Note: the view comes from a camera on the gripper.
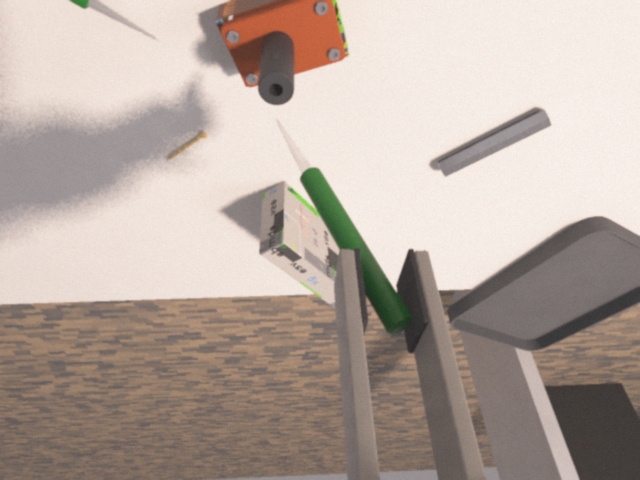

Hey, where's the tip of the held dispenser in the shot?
(276, 119)
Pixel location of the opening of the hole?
(276, 89)
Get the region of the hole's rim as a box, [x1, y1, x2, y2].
[268, 83, 283, 96]
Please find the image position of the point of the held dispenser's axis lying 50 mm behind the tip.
(325, 201)
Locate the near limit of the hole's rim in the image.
(276, 83)
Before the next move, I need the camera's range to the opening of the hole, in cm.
20.2 cm
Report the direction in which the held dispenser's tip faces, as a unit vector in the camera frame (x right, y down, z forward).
[-0.42, -0.76, 0.49]
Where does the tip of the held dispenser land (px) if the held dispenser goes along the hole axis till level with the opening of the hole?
(277, 105)
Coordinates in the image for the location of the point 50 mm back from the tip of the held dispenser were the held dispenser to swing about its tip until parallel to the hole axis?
(272, 200)
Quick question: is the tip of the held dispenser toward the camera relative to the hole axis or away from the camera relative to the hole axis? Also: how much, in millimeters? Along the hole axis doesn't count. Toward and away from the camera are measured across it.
away, 7.9 mm
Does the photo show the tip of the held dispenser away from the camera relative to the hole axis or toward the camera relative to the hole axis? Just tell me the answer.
away
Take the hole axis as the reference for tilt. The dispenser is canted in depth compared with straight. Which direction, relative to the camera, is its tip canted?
Toward the camera
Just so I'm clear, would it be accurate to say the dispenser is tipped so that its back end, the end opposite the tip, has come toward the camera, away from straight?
No
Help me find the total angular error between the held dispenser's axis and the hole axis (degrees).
24°
